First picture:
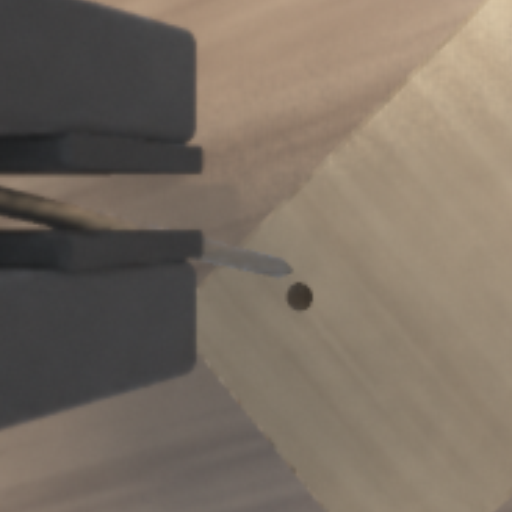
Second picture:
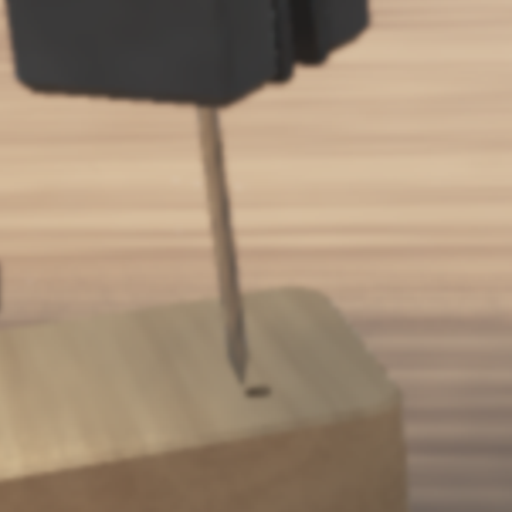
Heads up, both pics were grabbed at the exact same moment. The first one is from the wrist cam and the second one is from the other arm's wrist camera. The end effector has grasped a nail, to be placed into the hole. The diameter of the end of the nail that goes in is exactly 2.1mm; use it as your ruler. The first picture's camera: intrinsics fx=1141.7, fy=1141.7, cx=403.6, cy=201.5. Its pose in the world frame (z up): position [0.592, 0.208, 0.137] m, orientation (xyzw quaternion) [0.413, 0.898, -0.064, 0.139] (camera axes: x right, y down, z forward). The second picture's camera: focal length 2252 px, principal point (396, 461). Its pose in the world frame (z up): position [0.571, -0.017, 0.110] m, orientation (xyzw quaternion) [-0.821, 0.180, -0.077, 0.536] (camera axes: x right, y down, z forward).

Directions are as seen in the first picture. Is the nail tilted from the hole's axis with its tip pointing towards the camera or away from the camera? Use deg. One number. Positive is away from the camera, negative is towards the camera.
-3.2

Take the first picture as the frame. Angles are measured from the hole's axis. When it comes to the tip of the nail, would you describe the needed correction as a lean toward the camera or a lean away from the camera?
Away

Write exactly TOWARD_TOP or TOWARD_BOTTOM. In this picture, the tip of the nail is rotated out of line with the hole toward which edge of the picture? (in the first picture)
TOWARD_BOTTOM

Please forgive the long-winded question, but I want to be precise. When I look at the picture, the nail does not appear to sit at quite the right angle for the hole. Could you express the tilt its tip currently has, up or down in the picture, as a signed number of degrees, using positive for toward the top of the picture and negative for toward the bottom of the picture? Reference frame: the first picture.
-10.4°

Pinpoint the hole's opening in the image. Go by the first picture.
(299, 296)

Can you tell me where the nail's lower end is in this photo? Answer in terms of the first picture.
(292, 271)

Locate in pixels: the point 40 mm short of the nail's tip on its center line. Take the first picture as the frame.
(33, 208)

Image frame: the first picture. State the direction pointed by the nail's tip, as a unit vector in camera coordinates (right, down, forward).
[0.38, 0.17, 0.91]

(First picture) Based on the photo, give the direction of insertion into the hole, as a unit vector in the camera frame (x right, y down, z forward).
[0.30, 0.00, 0.95]

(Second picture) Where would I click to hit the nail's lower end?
(241, 384)

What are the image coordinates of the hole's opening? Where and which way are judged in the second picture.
(258, 392)

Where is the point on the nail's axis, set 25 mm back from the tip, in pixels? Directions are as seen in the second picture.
(213, 155)

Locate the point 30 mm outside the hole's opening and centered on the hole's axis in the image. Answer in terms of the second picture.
(229, 96)

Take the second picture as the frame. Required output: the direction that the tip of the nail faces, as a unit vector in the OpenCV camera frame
[0.06, 0.81, 0.58]

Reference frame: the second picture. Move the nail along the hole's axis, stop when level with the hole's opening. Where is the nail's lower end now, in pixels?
(243, 402)

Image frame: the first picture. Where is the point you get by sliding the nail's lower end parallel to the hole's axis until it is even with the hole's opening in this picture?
(299, 270)

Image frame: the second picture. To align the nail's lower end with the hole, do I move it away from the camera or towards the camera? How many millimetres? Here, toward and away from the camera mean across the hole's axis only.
away, 2.4 mm

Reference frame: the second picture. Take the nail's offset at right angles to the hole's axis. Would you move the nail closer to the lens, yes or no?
No

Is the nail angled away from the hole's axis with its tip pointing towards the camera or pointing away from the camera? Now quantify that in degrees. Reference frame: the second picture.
away, 10.8 degrees

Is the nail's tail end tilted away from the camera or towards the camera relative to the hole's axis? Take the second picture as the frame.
towards
